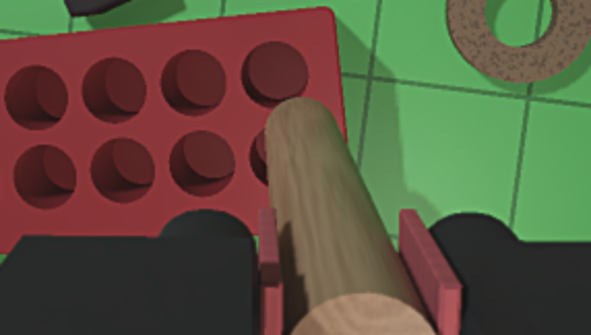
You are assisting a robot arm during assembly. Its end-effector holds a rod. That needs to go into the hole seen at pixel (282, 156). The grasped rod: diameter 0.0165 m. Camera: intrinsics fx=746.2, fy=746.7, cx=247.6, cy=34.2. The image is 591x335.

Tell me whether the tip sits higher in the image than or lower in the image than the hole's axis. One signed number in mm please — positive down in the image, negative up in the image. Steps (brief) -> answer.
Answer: Tip at (301, 132), hole at (282, 156)
Gap along the axis ≈ 14.2 mm
Pushed straight in, it lands at (302, 123)
Its miss has a component of 34.0 px up in the image
Scale that way ≈ 4.06 px/mm
Offset = 34.0 / 4.06 = 8.4 mm
Answer: -8.4
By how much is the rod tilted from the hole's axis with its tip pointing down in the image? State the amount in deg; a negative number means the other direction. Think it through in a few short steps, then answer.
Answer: Tip at (301, 132)
50 mm back along its center line: (322, 213)
If it were straight, that would be at (294, 183)
The difference has a component of 30.1 px down in the image
At about 6.23 px/mm, that's 30.1 / 6.23 = 4.8 mm
Its rear end leans asin(4.8 / 50) = 6° that way, so its tip points up in the image
Answer: -6
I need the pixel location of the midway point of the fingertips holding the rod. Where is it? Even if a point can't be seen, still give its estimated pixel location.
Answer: (335, 253)
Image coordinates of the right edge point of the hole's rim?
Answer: (316, 157)
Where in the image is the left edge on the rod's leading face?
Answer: (264, 132)
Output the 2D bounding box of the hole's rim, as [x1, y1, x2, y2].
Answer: [249, 123, 316, 190]
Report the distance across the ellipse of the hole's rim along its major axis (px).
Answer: 68 px
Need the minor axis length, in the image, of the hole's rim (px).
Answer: 66 px
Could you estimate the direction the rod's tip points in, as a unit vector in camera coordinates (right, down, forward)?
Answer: [0.00, -0.13, 0.99]
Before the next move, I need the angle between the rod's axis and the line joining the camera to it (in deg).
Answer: 15 degrees
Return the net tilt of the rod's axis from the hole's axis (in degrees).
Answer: 7 degrees
